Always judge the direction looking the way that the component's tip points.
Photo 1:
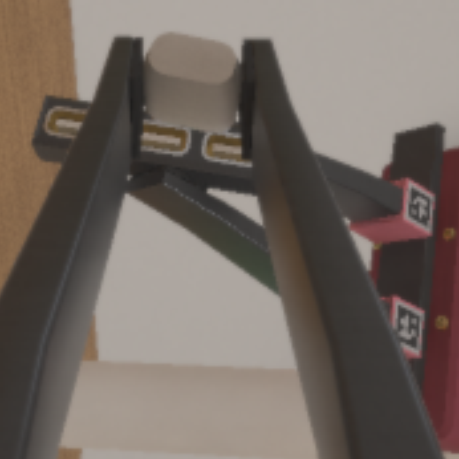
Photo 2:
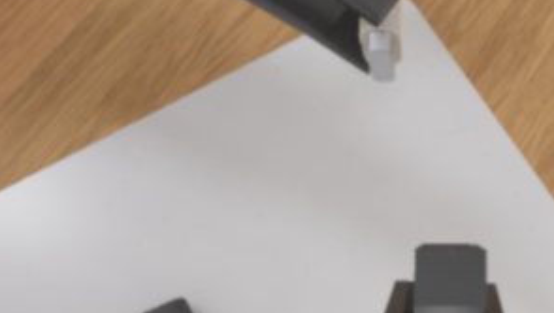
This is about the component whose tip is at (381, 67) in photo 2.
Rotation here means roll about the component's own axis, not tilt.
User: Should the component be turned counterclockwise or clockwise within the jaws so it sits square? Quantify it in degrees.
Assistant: Counterclockwise, 12°

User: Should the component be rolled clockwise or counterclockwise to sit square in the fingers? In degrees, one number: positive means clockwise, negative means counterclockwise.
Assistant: -12
